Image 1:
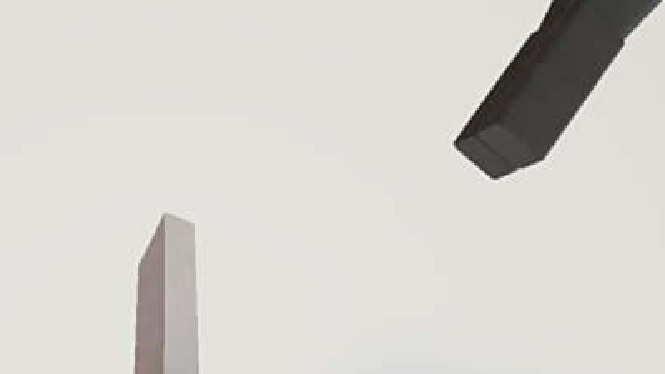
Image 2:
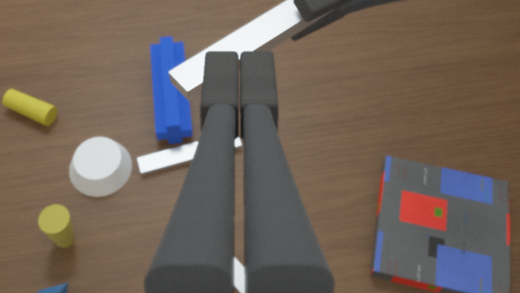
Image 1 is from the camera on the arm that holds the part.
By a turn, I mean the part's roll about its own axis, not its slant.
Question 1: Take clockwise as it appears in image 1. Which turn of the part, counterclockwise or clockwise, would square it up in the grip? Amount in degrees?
Counterclockwise, 24°
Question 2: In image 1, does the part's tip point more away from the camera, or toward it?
Away
